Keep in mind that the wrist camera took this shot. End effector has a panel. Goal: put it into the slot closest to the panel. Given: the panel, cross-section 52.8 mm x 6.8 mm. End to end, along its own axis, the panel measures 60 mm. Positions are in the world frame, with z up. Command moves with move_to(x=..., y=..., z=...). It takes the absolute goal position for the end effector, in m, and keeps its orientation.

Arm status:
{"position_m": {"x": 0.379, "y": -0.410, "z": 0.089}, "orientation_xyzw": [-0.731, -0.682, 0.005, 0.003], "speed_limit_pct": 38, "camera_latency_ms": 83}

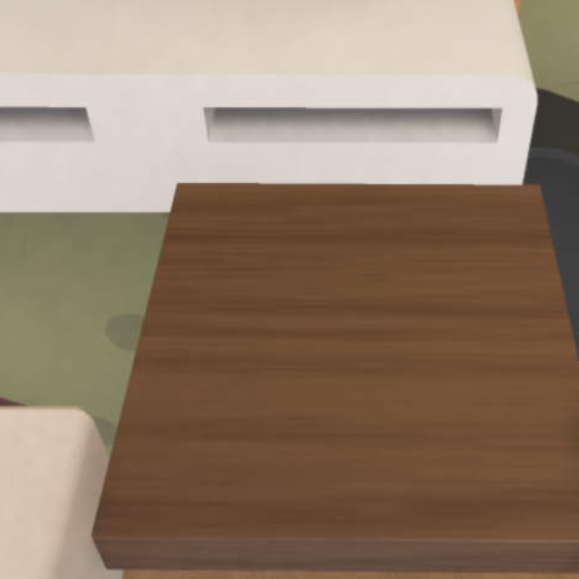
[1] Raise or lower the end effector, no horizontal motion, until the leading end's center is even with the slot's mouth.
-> move_to(x=0.379, y=-0.410, z=0.057)
